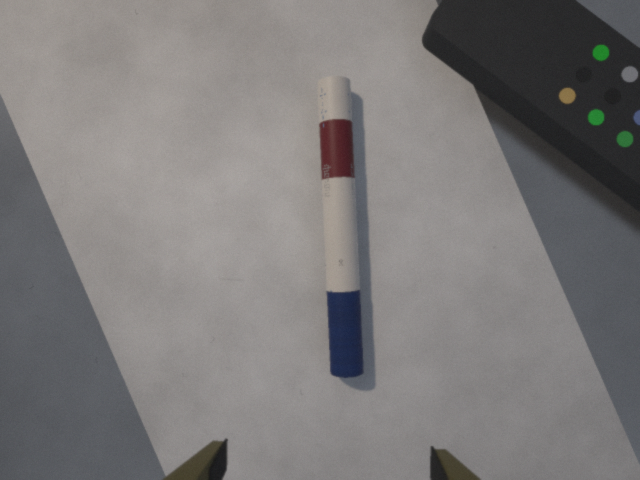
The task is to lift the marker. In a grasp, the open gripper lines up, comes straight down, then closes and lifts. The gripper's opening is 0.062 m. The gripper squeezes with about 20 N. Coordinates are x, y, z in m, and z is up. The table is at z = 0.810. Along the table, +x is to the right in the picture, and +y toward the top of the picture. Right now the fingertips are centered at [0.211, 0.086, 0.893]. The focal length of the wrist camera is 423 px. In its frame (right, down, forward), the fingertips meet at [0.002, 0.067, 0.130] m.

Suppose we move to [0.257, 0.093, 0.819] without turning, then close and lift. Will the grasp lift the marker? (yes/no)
no

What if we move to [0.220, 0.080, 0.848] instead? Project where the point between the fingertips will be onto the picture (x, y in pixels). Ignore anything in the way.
[350, 414]
